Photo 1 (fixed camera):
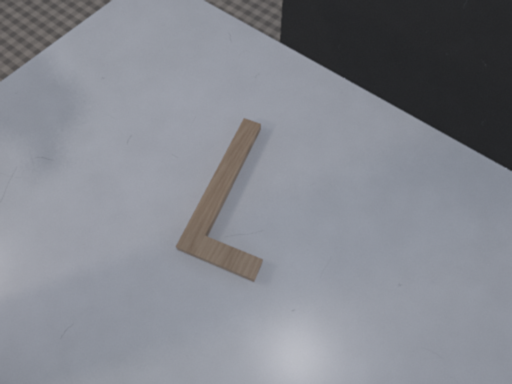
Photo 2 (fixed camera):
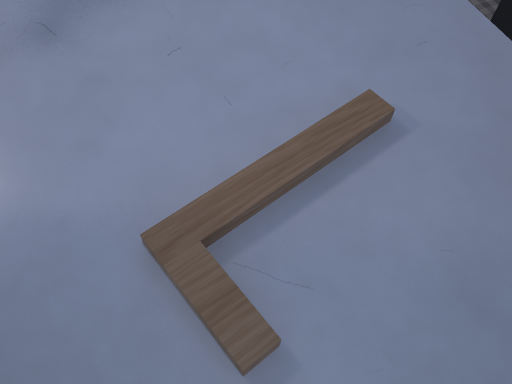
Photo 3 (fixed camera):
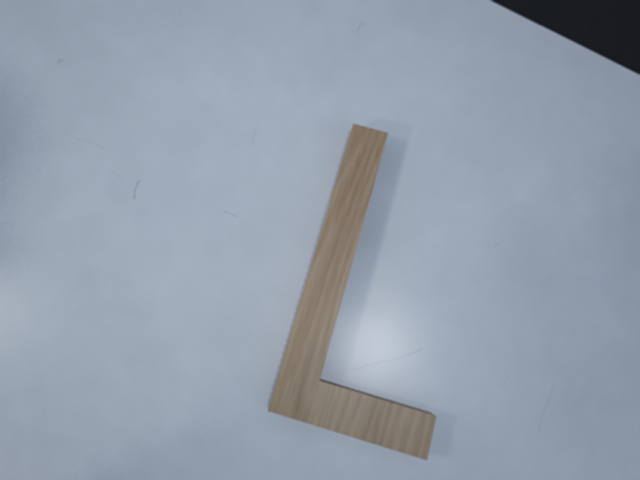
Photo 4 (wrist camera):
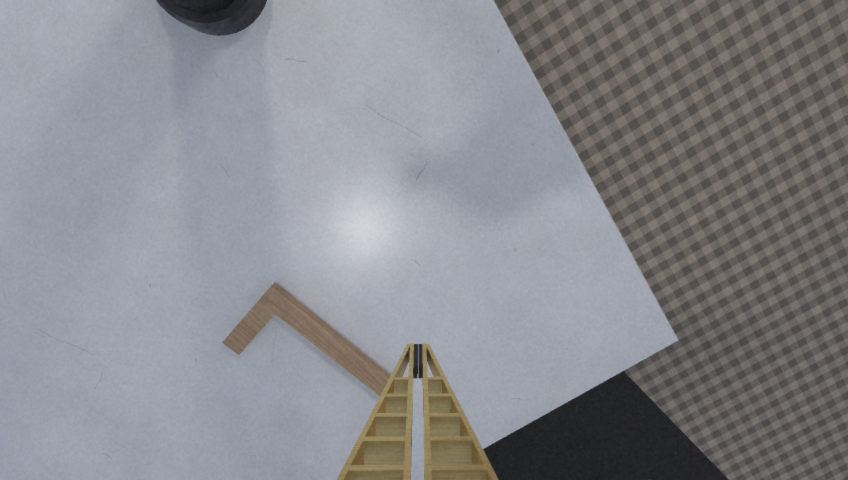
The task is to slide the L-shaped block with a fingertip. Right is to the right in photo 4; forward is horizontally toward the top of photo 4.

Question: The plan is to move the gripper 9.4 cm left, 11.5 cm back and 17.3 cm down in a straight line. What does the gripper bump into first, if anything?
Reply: Nothing
